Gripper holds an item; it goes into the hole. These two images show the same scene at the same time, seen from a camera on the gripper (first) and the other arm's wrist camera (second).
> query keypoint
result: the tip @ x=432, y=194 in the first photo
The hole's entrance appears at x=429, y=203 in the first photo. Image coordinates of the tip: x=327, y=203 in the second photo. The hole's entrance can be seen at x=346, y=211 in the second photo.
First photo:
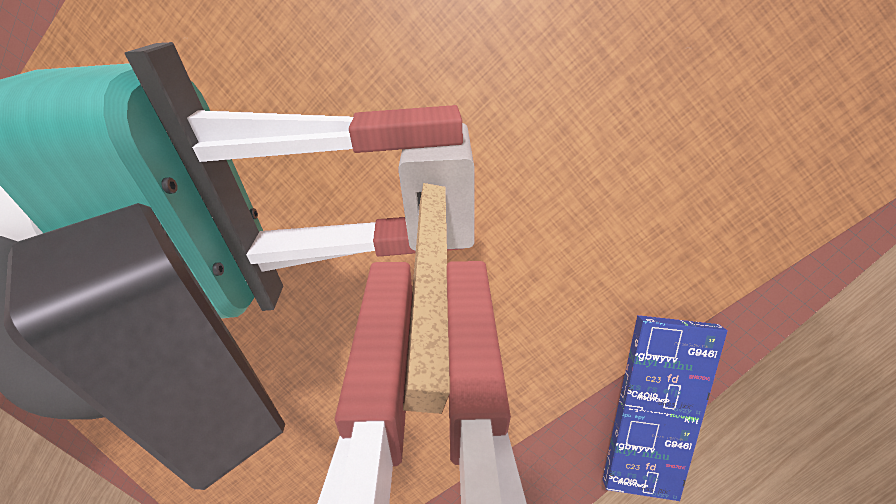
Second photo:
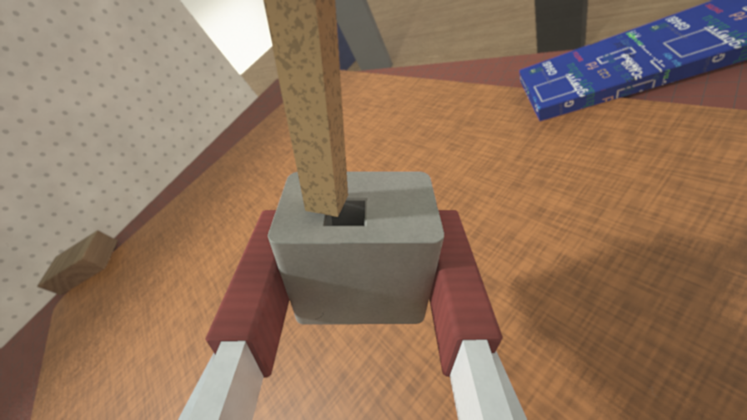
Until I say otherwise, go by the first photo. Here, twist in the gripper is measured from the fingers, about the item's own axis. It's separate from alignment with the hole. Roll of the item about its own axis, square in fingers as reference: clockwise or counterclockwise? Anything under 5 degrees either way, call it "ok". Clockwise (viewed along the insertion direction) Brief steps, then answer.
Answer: Across its tip, its midline runs from x=421, y=192 to x=443, y=196
Square in the fingers, that would run from x=421, y=194 to x=443, y=194
So it's rolled about 11° clockwise
Final answer: clockwise
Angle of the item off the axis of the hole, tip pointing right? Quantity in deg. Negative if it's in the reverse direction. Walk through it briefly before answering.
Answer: Tip at x=432, y=194
50 mm back along its center line: x=428, y=304
If it were straight, that would be at x=428, y=304
The difference has a component of 0.0 px right
At about 4.46 px/mm, that's 0.0 / 4.46 = 0.0 mm
Its rear end leans asin(0.0 / 50) = 0° that way
Final answer: 0
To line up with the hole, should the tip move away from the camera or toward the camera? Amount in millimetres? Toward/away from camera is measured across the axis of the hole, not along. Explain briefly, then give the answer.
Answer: The first photo: tip at x=432, y=194, hole at x=429, y=203
The second photo: tip at x=327, y=203, hole at x=346, y=211
Let g be the gap along the axis, d the offset away from the first photo's camera, and s the offset to the right in the first photo
s ≈ 0.7 mm
In the first photo it looks -2.9 mm out along the axis: 0.51 g + 0.86 d = -2.9
In the second photo it looks 2.1 mm out along the axis: 0.74 g - 0.15 d + 0.66 s = 2.1
Solving: g = 1.4 mm, d = -4.2 mm
Final answer: away, 4.2 mm
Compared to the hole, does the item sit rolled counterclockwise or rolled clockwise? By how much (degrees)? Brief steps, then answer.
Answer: Across its tip, its midline runs from x=421, y=192 to x=443, y=196
Matched to the hole, that would run from x=421, y=194 to x=443, y=193
So it's rolled about 14° clockwise
Final answer: clockwise, 14 degrees
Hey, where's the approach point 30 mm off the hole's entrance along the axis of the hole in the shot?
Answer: x=427, y=258
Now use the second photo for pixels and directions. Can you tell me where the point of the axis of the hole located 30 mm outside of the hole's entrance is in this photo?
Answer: x=334, y=66
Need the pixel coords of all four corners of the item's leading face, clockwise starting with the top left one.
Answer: x=318, y=190, x=348, y=195, x=337, y=217, x=305, y=211
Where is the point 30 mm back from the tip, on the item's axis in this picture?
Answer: x=308, y=54
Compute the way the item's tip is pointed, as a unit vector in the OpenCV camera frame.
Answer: [0.00, 0.74, 0.67]
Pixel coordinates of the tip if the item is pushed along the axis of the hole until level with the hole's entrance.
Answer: x=328, y=207
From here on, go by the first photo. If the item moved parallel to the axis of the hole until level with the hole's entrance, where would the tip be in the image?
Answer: x=432, y=192
